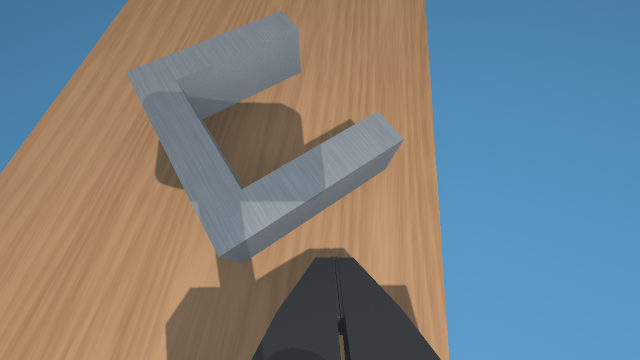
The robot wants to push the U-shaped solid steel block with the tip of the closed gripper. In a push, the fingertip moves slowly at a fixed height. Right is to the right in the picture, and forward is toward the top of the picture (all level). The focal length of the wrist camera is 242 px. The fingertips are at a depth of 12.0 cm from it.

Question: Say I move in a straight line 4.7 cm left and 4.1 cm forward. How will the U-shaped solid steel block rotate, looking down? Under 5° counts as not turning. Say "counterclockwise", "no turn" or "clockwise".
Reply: clockwise
